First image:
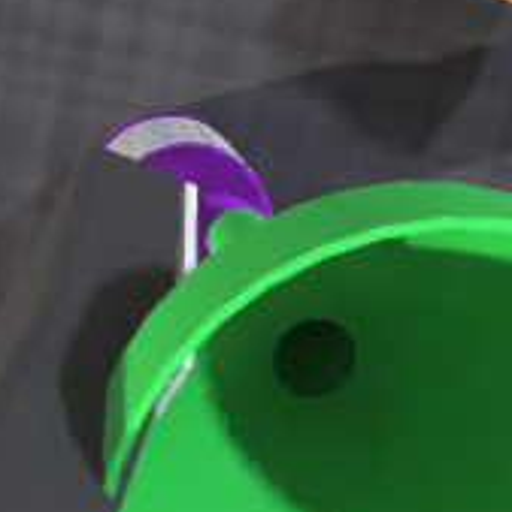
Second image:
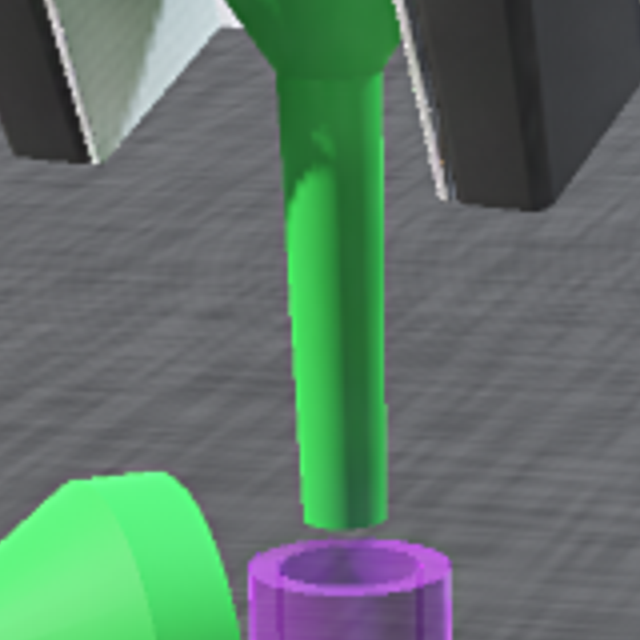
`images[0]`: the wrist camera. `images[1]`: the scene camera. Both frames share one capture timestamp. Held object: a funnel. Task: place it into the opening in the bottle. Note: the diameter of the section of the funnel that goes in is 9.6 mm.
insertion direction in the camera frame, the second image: [0.00, 0.92, 0.39]
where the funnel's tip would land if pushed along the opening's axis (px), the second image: (345, 531)
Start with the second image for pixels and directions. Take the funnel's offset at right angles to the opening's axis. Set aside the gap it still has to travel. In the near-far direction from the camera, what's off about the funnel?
It's too far from the camera.
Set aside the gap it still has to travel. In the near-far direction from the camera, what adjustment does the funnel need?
Move it nearer the camera.
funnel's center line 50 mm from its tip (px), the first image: (335, 391)
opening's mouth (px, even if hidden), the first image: (247, 327)
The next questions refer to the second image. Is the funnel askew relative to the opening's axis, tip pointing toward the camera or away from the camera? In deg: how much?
0.0°
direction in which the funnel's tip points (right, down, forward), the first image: [-0.16, -0.37, 0.91]
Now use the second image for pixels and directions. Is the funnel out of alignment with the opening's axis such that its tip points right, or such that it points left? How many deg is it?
right, 0.8°
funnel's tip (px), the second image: (344, 518)
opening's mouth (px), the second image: (349, 566)
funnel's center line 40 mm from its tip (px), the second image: (329, 86)
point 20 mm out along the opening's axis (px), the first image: (281, 385)
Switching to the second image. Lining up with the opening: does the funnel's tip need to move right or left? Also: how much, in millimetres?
right, 0.3 mm
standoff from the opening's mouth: 1.2 mm
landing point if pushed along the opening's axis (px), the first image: (237, 236)
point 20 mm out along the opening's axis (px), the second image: (345, 349)
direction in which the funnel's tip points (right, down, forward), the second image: [0.01, 0.92, 0.39]
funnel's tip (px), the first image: (239, 239)
